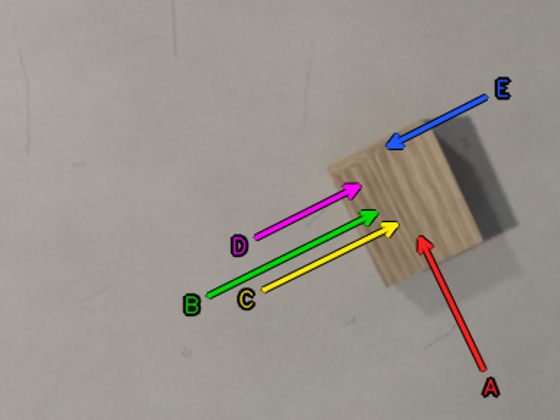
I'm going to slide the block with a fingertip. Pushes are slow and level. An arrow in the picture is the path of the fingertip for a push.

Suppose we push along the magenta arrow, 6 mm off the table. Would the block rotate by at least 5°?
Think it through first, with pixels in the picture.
The push goes from (256, 237) to (358, 186).
In the picture, it goes mostly right.
The center of mass is at (403, 203).
The push's line passes above the center of mass.
Pushing right, above the center of mass, turns it clockwise.
Answer: Yes.
